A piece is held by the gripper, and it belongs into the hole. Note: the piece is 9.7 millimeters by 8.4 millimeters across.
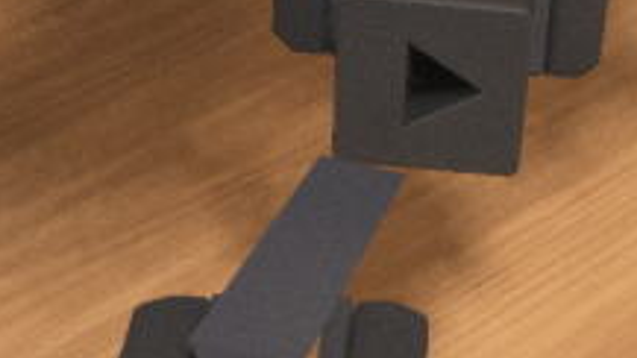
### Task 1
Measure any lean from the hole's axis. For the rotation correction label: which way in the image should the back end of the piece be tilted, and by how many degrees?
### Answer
Right, 7.5°

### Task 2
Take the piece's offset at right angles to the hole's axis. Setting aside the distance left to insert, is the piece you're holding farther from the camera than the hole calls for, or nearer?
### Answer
Farther

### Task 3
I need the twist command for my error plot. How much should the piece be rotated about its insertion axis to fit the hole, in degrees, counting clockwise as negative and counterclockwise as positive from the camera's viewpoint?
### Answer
-24.9°

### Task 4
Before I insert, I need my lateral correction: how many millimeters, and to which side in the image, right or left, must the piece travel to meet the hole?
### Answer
5.7 mm, right

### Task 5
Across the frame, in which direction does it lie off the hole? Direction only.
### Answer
left

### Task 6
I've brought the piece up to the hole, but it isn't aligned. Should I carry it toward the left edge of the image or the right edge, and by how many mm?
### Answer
The right edge, 5.7 mm
